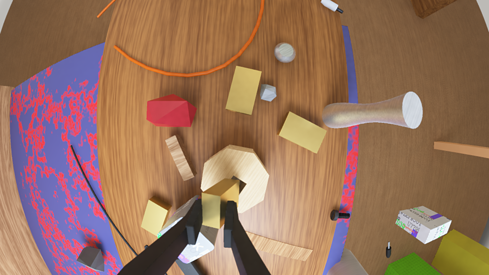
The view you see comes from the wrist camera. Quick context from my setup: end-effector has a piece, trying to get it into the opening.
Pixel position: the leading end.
[231, 192]
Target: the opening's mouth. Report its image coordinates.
[232, 190]
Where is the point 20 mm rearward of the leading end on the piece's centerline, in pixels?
[224, 199]
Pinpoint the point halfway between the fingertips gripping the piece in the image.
[215, 208]
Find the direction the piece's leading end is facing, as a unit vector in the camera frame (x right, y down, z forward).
[0.26, -0.03, 0.96]
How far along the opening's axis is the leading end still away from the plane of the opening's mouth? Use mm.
Can't tell exactly from this far: probably 0 to 17 mm. A closer look would settle it.
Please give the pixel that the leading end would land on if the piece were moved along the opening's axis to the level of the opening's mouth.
[231, 191]
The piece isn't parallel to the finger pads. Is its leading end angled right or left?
Right
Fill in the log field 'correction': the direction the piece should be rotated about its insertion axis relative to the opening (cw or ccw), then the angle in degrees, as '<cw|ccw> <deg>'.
cw 30
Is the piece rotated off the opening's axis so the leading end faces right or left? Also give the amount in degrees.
15° right
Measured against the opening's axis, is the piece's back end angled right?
No
